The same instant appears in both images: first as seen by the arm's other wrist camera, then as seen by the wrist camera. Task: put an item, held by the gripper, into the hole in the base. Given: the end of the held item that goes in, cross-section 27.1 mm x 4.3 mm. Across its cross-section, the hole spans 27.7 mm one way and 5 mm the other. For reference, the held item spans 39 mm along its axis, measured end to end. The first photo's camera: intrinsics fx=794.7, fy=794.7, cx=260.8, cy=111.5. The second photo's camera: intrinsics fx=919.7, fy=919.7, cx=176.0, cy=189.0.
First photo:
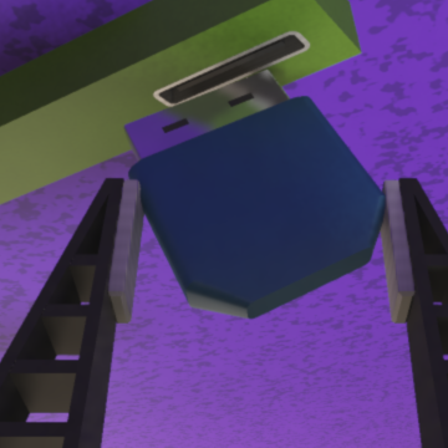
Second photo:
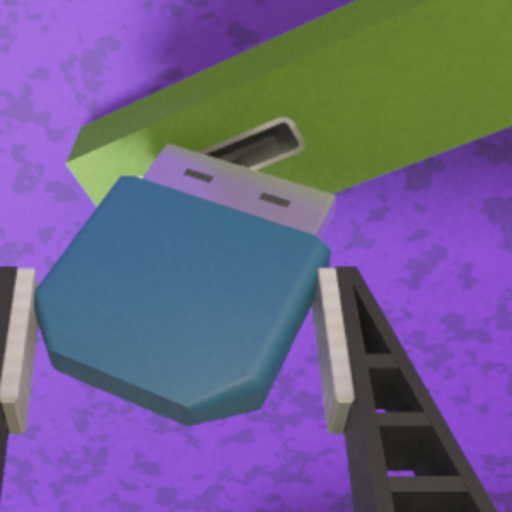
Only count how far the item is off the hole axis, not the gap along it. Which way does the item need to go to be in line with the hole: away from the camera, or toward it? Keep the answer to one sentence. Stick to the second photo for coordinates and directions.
It needs to go away from the camera.
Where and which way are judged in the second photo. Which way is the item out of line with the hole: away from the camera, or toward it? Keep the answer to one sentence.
It is out of line toward the camera.
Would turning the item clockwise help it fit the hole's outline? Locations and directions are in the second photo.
No.
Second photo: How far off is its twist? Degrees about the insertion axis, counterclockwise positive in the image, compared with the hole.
-31
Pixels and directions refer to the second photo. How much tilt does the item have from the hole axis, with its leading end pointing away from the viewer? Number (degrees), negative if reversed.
-14
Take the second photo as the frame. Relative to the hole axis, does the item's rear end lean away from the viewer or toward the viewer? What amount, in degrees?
14° away
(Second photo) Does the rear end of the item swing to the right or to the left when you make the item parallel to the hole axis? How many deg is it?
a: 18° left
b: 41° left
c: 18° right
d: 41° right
c
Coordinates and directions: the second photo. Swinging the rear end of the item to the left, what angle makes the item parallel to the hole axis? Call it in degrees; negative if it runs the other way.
-18
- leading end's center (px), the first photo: [199, 104]
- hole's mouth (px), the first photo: [229, 70]
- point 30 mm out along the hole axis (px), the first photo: [250, 232]
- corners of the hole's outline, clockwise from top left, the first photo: [156, 93], [293, 32], [306, 46], [172, 105]
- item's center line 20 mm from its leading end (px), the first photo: [250, 186]
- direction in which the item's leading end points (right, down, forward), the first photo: [-0.45, -0.65, 0.62]
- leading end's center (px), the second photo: [248, 177]
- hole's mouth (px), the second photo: [212, 167]
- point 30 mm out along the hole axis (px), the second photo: [189, 295]
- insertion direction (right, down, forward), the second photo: [0.13, -0.56, 0.82]
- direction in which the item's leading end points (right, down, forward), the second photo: [0.45, -0.66, 0.60]
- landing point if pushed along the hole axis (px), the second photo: [250, 159]
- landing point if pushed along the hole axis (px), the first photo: [196, 80]
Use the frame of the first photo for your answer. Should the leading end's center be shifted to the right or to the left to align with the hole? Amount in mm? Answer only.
5.9 mm right
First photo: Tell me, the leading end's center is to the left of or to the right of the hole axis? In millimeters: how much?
5.9 mm left
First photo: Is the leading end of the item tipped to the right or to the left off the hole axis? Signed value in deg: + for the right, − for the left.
-20
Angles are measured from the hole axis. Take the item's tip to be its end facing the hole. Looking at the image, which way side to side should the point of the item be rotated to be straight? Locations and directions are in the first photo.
Right
